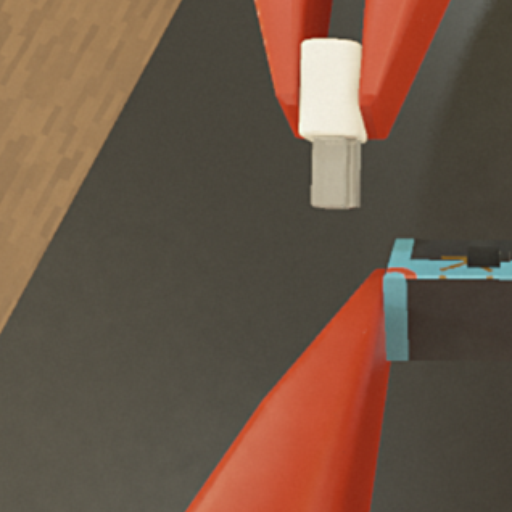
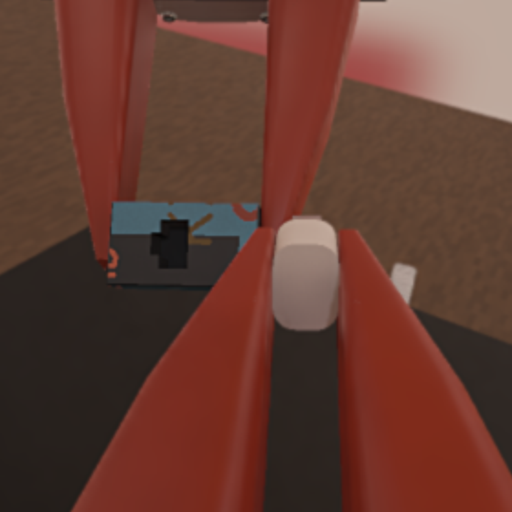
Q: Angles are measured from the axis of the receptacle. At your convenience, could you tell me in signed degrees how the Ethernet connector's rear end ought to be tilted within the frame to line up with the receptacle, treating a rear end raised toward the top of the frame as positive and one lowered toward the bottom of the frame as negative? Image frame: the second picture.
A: +21°

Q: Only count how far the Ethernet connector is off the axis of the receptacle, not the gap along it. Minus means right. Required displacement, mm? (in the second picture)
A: 33 mm
